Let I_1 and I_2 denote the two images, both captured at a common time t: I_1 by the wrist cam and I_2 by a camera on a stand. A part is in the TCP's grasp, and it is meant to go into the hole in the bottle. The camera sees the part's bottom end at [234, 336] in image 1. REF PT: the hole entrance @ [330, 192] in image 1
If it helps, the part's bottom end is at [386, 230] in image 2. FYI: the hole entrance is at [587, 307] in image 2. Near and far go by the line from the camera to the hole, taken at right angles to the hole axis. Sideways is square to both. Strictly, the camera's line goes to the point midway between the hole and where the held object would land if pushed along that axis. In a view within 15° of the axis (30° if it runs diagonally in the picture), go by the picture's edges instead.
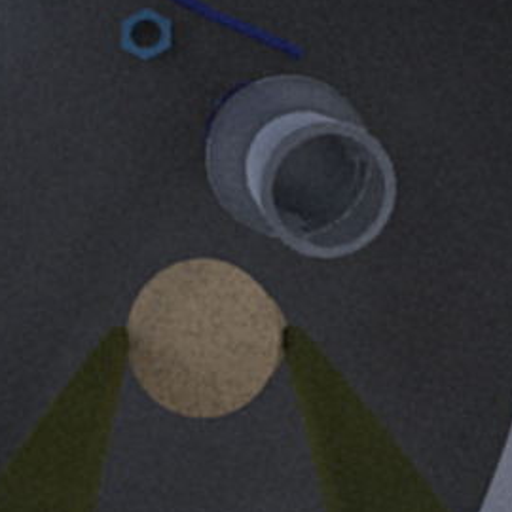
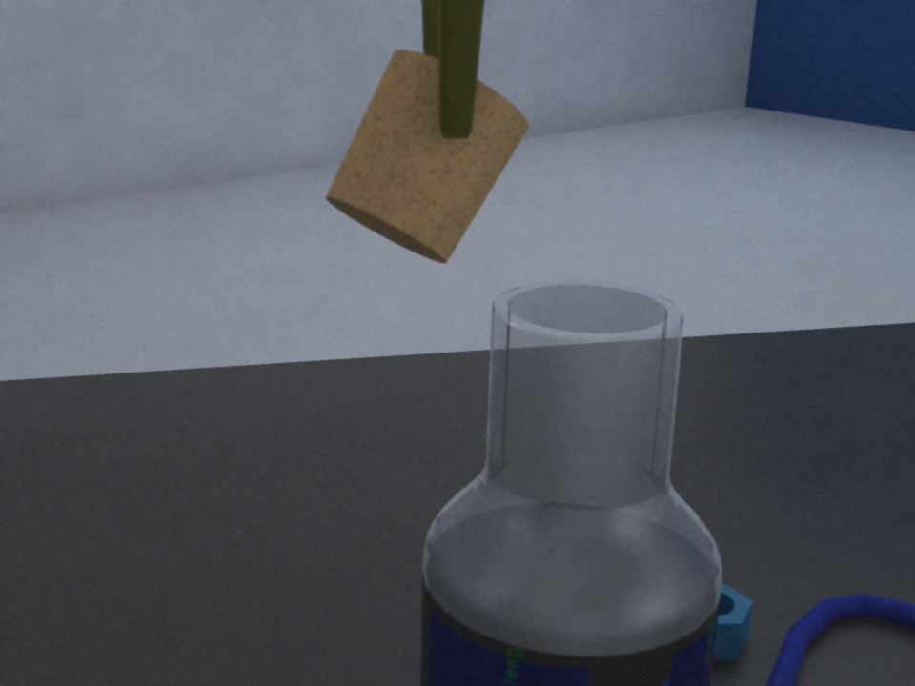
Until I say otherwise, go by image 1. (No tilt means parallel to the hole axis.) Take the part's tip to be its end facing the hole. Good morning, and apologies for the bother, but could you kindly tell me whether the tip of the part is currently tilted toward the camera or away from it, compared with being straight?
Away
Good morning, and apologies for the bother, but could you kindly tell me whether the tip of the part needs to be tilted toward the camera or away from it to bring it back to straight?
Toward
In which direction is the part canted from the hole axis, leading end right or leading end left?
right
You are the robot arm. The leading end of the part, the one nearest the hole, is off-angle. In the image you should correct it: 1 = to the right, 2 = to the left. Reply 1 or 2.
2
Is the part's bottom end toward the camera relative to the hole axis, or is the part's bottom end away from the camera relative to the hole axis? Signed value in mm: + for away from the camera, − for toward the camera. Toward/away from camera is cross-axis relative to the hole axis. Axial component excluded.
21
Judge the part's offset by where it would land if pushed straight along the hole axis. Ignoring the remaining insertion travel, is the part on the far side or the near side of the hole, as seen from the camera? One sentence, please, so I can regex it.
It is on the far side.
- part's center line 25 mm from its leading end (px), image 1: [205, 338]
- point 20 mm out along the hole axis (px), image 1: [357, 216]
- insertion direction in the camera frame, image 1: [0.01, -0.52, 0.86]
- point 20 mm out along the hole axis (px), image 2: [594, 194]
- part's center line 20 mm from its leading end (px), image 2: [436, 136]
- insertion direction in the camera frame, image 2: [-0.03, 0.94, 0.33]
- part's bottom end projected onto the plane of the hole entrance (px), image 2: [385, 272]
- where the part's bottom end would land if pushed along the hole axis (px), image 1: [232, 320]
